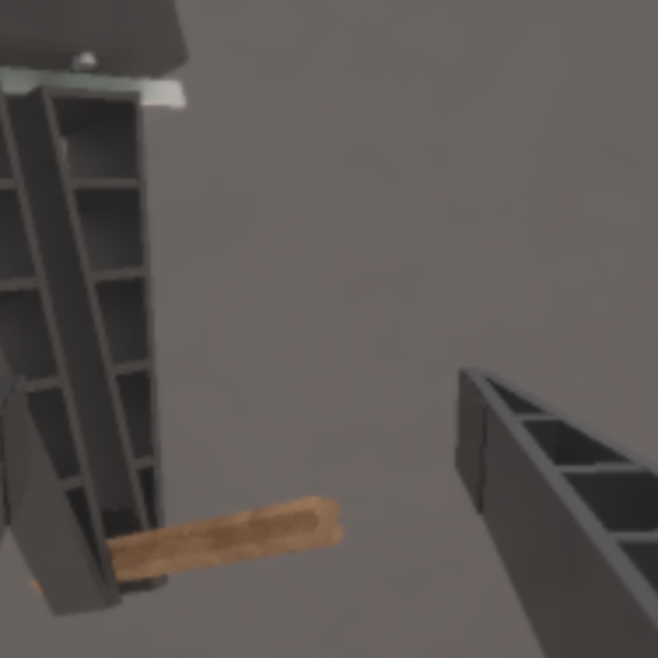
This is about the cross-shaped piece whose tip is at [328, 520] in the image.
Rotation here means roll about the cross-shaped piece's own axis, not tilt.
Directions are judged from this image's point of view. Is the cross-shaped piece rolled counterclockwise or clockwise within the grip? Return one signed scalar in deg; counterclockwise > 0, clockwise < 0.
30
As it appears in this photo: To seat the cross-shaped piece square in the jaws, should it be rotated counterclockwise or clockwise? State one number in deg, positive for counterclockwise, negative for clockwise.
-30
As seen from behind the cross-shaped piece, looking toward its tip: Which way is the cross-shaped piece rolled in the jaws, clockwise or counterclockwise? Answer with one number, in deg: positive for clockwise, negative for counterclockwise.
30
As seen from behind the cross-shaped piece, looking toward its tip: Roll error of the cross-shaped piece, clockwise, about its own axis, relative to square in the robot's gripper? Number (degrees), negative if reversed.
30
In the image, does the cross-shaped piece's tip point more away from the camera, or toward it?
toward
